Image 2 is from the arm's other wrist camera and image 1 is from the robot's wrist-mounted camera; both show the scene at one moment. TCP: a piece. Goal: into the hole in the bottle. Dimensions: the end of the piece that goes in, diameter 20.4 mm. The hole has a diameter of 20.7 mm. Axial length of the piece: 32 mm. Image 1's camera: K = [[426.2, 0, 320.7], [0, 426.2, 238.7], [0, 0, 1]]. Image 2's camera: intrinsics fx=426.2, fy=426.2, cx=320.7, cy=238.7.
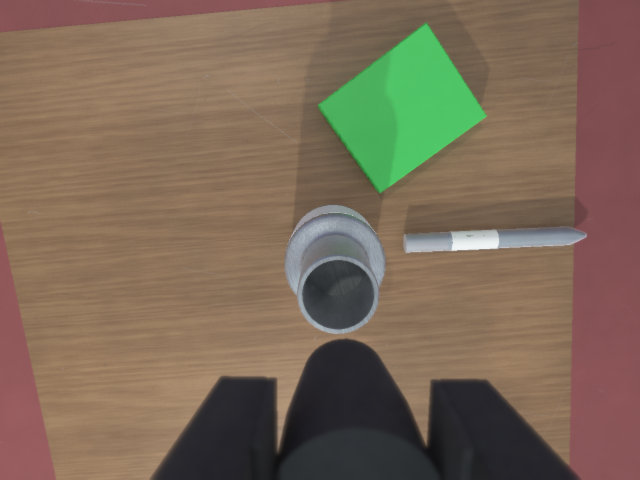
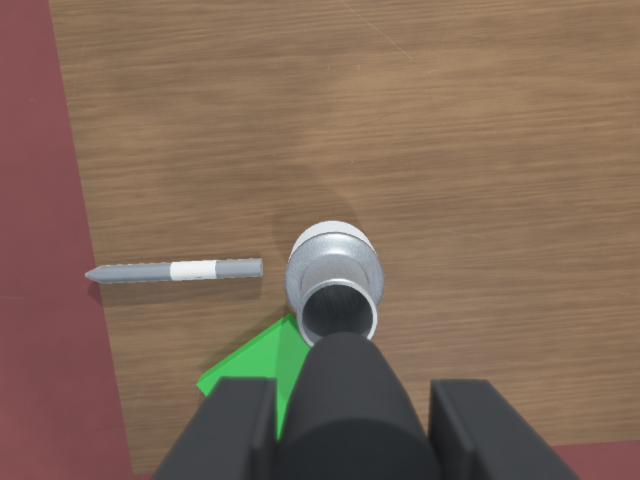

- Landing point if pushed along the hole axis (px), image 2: (337, 304)
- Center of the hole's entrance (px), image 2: (337, 318)
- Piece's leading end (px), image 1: (344, 377)
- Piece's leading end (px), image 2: (344, 371)
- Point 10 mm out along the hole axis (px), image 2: (338, 332)
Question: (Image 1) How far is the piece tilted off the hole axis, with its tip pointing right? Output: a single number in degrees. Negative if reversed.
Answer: 0
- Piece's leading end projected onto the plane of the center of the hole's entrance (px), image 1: (337, 309)
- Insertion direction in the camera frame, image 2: [0.01, -0.17, 0.98]
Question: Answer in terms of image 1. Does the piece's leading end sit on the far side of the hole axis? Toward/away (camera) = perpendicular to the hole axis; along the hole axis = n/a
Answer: Yes
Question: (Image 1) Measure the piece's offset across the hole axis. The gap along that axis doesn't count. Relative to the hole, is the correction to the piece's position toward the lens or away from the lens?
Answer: Toward the lens
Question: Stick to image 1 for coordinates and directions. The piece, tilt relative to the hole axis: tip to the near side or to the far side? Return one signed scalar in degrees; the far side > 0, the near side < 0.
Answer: 0
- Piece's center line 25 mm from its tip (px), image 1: (352, 466)
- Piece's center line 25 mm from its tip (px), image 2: (352, 457)
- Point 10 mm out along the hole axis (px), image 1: (339, 306)
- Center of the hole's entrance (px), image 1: (338, 295)
